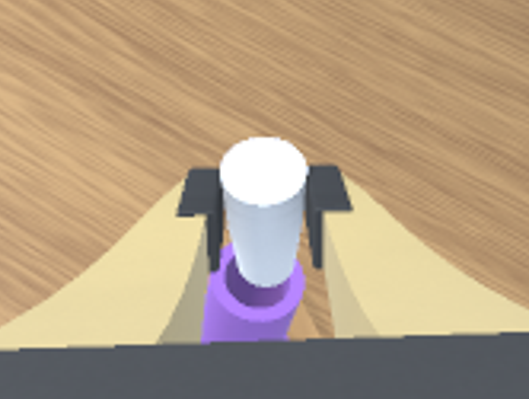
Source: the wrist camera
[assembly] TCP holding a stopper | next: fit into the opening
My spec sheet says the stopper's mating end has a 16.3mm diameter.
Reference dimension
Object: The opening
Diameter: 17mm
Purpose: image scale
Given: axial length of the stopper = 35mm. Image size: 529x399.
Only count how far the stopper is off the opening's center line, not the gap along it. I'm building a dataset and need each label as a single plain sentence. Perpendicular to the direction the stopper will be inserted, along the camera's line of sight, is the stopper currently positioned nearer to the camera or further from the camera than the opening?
It is positioned nearer to the camera.
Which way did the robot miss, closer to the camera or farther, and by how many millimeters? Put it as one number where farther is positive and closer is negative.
-3 mm
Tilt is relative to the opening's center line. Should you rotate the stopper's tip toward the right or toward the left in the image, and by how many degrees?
Toward the left, 9°
